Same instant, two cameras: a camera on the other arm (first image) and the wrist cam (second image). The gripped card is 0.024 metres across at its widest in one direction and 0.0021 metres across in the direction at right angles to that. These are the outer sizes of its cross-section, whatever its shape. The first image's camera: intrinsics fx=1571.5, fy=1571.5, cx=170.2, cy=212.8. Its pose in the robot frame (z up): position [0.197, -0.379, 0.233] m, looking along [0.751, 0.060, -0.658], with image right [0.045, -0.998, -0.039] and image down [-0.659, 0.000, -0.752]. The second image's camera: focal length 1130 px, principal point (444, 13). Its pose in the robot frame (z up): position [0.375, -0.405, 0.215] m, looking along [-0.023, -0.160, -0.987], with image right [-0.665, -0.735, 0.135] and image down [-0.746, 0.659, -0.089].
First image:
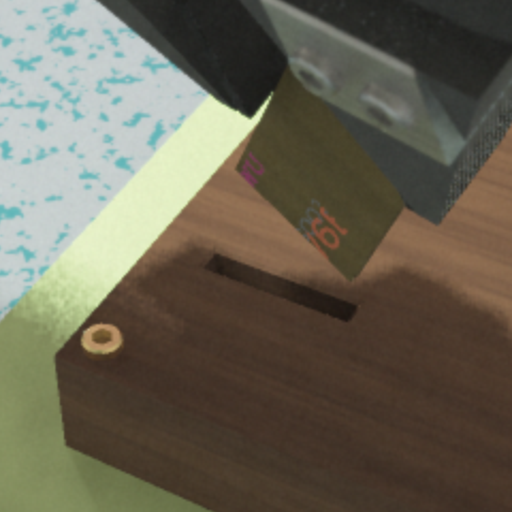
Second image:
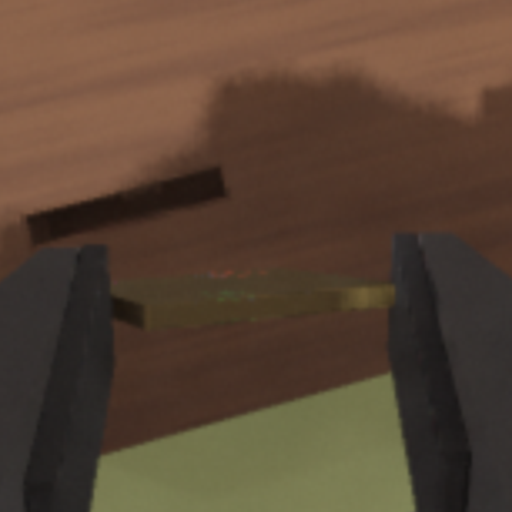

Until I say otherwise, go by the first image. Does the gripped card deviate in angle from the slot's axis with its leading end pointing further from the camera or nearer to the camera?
further
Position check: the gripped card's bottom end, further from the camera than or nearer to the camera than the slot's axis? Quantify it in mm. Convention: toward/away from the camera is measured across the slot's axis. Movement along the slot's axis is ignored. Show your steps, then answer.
Leading end at (295, 222), slot at (279, 283)
Gap along the axis ≈ 23.5 mm
Pushed straight in, it lands at (293, 335)
Its miss has a component of 51.2 px nearer to the camera
Scale that way ≈ 4.44 px/mm
Offset = 51.2 / 4.44 = 11.5 mm
Answer: 11.5 mm nearer
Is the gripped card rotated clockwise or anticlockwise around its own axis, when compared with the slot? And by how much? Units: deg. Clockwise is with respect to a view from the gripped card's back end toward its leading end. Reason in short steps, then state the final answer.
Across its leading end, its midline runs from (238, 166) to (354, 279)
Matched to the slot, that would run from (228, 176) to (364, 269)
So it's rolled about 13° clockwise
Answer: 13° clockwise
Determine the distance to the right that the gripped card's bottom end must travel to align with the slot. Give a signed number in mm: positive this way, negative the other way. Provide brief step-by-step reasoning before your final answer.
Leading end at (295, 222), slot at (279, 283)
Gap along the axis ≈ 23.5 mm
Pushed straight in, it lands at (293, 335)
Its miss has a component of 14.8 px to the right
Scale that way ≈ 6.32 px/mm
Offset = 14.8 / 6.32 = 2.3 mm
Answer: -2.3
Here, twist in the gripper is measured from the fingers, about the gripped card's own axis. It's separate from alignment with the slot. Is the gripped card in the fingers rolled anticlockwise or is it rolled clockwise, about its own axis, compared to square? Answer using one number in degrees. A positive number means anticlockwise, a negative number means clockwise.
1
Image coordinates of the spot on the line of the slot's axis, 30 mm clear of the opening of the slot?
(280, 138)
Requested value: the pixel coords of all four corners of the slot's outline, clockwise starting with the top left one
(215, 250), (358, 302), (347, 319), (203, 265)
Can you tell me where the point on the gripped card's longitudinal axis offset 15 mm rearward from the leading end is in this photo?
(331, 160)
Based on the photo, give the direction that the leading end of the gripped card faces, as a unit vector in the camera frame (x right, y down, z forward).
[-0.27, 0.57, 0.77]
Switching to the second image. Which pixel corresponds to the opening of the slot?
(126, 206)
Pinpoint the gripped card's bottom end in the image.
(180, 284)
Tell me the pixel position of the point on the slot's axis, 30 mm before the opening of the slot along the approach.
(87, 228)
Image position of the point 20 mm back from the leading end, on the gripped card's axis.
(237, 296)
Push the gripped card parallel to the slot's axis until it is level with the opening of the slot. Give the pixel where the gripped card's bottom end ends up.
(196, 258)
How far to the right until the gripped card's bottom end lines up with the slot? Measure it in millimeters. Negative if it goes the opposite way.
-9.3
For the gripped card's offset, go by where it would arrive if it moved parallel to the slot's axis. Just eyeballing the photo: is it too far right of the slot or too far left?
It's too far right.
